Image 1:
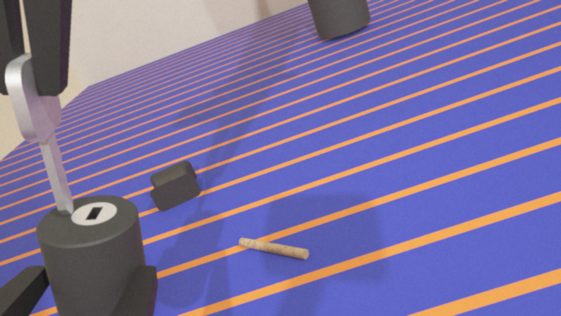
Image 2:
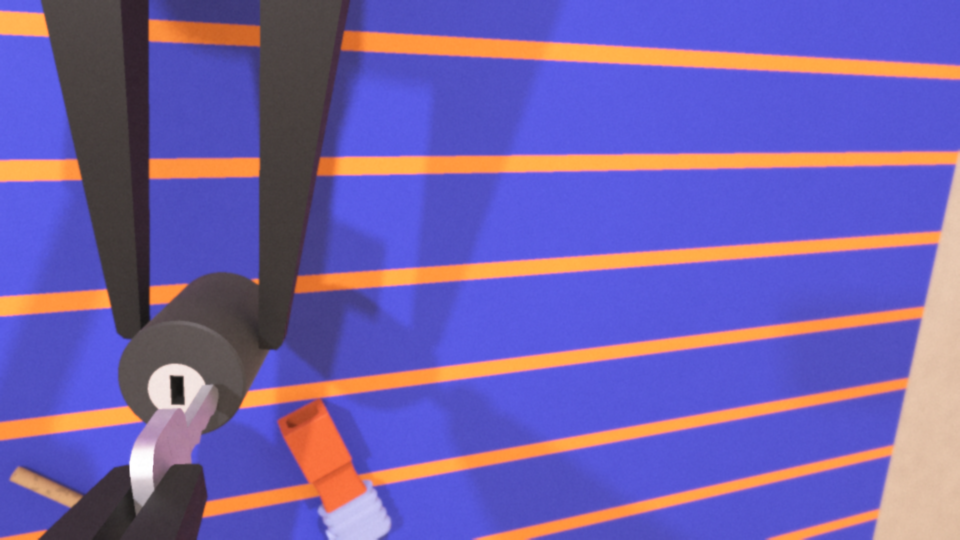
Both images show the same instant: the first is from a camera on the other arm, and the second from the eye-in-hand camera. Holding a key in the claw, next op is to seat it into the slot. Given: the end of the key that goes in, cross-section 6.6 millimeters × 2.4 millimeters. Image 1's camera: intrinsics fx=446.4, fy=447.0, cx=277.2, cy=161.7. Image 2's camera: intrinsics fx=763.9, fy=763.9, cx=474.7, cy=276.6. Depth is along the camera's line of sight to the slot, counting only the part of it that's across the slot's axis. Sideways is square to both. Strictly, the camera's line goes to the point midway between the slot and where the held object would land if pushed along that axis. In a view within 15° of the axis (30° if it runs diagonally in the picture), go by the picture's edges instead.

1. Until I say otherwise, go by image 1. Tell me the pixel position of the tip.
(68, 212)

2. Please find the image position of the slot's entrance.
(94, 213)

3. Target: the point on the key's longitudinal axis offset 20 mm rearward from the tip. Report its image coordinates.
(51, 151)

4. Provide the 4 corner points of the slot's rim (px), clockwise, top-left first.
(93, 207), (103, 206), (95, 219), (84, 220)

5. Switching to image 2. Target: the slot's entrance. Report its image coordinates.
(177, 390)

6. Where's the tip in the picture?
(212, 393)

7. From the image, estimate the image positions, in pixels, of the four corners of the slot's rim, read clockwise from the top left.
(169, 375), (183, 375), (185, 405), (171, 404)

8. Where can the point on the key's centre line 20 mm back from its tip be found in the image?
(188, 434)

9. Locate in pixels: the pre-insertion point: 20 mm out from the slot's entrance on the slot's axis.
(145, 433)

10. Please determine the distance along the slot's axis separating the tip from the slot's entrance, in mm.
0.2 mm

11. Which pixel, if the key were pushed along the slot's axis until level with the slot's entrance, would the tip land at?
(212, 392)

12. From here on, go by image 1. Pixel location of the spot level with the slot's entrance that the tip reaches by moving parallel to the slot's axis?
(68, 213)

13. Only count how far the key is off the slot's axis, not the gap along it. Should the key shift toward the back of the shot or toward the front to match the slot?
Toward the front

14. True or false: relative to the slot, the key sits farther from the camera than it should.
True

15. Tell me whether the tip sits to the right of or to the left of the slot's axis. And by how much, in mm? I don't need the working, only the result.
left, 6.8 mm

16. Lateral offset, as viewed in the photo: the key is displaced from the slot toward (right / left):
Left

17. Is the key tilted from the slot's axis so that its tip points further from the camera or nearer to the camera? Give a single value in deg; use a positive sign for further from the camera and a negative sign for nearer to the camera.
0.3

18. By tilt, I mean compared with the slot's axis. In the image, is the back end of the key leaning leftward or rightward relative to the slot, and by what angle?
Leftward, 1.8°

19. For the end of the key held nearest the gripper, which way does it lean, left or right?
left

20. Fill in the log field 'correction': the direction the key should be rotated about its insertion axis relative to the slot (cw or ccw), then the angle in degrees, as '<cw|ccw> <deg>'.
cw 4.1

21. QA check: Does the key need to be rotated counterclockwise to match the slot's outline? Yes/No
No
